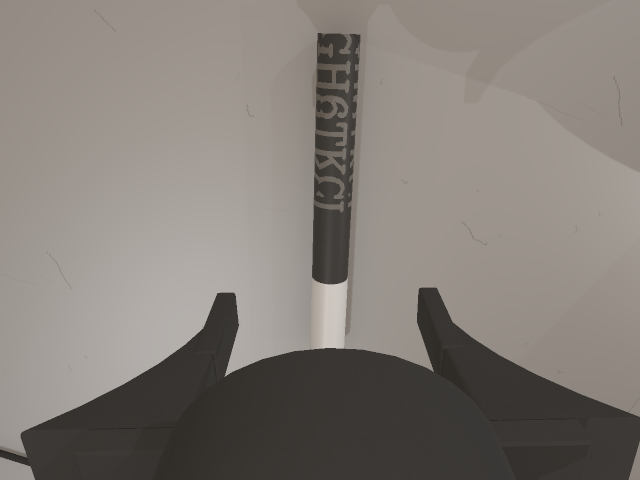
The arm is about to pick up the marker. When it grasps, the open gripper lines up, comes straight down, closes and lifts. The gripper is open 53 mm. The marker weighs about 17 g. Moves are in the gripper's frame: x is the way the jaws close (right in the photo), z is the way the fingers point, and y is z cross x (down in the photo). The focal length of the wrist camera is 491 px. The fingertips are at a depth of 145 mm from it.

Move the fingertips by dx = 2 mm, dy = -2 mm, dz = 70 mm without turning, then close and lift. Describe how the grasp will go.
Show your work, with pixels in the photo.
Open fingertips: [267, 220] and [392, 216]
Their height above the table: 9 mm
Way in: clear.
The fingers overlap it by 7 mm from their tips.
Width at the pads: 15 mm
Once gripped, the pads press on it about 5° from head-on.
Weight: about 17 g
Center of mass: [332, 213], 2 mm horizontally from the middle of where it's gripped
The pads can hold that.
Answer: It's held firmly, and lifts cleanly.
